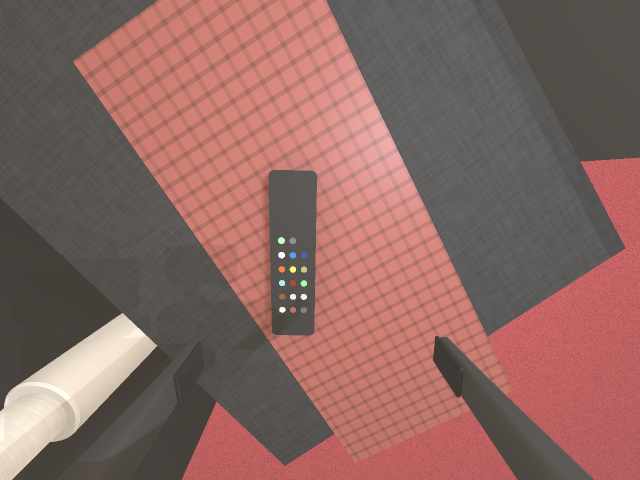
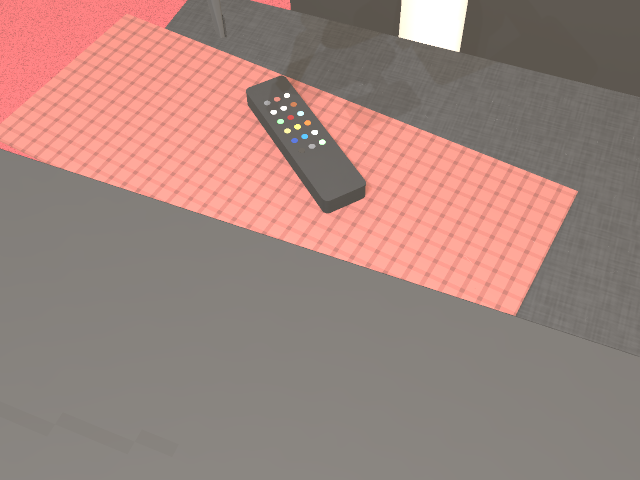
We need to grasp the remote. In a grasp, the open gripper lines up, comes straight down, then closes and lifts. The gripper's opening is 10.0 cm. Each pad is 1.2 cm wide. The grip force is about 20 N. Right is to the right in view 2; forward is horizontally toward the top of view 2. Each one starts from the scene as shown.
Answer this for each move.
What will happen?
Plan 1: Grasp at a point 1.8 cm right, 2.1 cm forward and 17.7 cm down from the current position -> It's held firmly, and lifts cleanly.
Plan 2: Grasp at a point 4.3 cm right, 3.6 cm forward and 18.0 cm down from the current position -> A finger hits the remote on the way in.
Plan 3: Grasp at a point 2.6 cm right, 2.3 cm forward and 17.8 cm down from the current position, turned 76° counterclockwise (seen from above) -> A finger hits the remote on the way in.
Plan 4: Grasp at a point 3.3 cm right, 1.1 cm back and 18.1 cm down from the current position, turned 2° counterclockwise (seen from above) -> It's held firmly, and lifts cleanly.
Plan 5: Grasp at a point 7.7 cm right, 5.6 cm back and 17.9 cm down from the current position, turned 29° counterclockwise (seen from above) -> A finger catches its edge, and pushes it aside.
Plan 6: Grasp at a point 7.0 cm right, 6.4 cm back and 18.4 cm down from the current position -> The fingers miss it, and close on air.
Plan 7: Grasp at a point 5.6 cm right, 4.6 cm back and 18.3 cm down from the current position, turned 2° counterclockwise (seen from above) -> It's held firmly, and lifts cleanly.
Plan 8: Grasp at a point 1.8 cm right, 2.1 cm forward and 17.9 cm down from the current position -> It's held firmly, and lifts cleanly.
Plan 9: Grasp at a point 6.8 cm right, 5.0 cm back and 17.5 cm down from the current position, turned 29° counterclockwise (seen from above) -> It slips out as the fingers close.
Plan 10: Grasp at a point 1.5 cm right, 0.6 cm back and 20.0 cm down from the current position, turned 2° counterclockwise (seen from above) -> A finger hits the table on the way in.
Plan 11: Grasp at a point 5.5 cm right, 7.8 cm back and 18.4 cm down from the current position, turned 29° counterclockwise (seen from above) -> A finger catches its edge, and pushes it aside.
